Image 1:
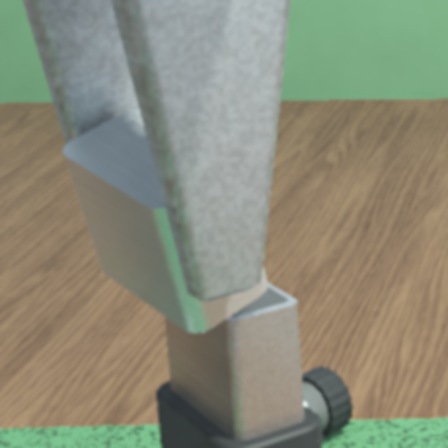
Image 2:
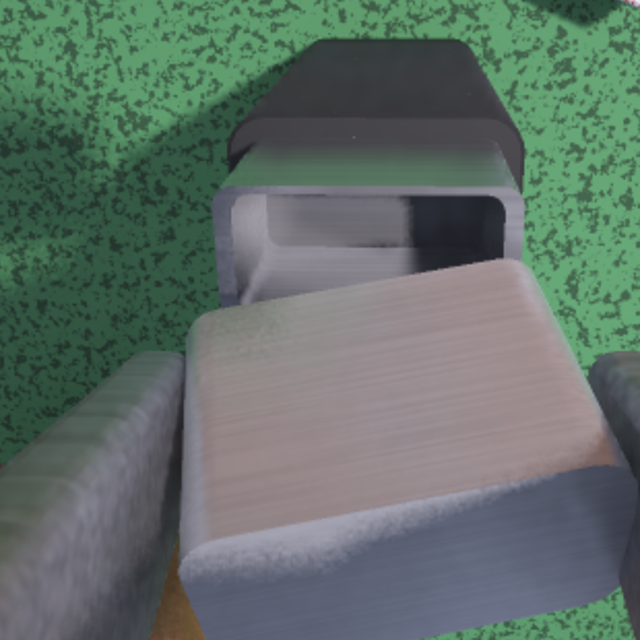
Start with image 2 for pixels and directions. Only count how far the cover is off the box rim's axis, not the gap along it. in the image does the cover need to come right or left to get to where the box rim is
left
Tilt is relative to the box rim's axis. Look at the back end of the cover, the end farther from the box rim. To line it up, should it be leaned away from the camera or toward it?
Toward it
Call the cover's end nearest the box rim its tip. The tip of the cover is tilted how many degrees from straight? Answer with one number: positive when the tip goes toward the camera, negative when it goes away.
+14°
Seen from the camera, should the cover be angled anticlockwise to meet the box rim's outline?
No
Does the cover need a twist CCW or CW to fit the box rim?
It needs a 7° twist CW.
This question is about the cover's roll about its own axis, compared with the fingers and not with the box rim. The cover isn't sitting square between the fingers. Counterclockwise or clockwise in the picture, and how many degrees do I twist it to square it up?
Clockwise, 6°
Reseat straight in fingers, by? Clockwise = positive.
+6°
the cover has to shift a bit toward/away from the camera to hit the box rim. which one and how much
toward, 9.1 mm
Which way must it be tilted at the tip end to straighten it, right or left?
right
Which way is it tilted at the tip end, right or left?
left
